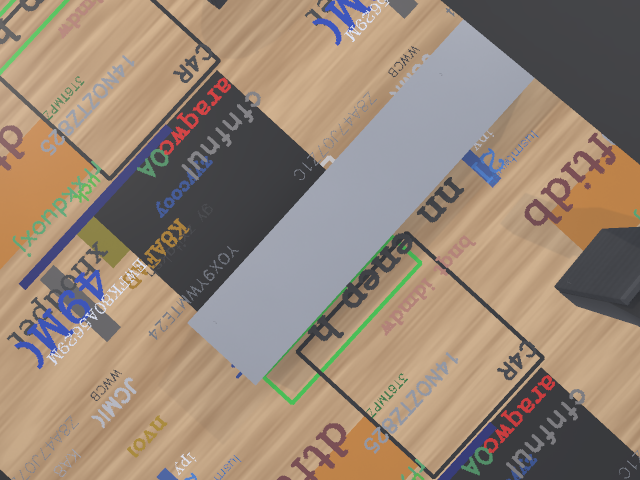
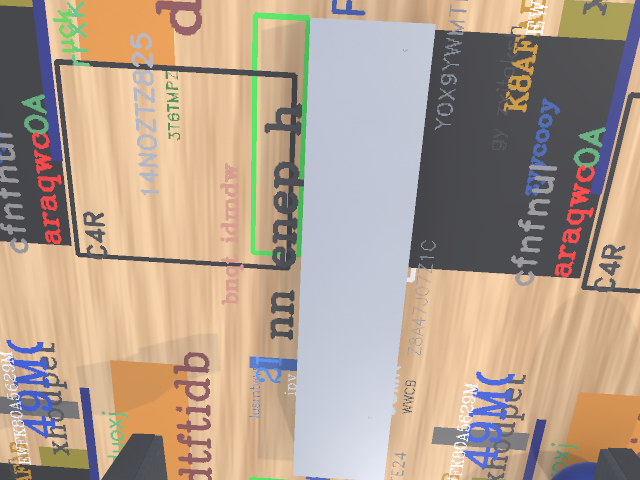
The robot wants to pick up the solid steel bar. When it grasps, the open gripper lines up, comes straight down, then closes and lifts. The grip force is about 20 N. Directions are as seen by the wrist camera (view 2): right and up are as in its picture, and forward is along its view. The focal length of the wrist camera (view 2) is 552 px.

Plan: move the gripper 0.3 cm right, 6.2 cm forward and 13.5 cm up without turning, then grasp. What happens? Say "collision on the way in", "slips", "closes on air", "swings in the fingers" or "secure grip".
swings in the fingers
